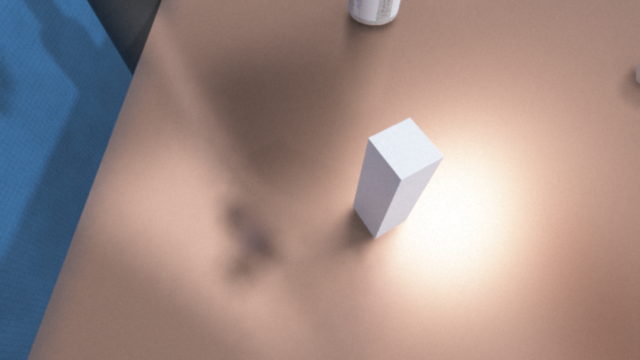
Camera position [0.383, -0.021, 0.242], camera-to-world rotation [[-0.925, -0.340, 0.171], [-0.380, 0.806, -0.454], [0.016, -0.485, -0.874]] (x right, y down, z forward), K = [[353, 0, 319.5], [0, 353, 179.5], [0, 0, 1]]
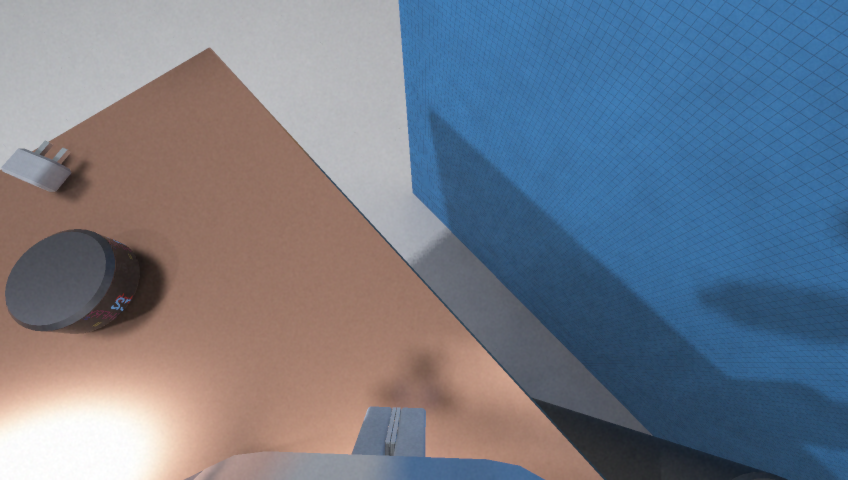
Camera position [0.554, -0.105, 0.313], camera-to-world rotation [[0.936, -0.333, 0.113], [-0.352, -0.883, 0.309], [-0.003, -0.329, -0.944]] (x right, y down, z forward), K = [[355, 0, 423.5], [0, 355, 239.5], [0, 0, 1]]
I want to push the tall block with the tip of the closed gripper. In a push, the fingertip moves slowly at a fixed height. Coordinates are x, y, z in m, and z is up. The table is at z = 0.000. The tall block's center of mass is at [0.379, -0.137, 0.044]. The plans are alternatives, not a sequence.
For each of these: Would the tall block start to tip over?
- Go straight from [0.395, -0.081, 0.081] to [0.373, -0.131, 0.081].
Yes
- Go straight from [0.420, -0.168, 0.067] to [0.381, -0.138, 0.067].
Yes
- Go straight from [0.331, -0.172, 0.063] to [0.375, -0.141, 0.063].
Yes
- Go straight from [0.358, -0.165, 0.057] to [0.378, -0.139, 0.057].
Yes
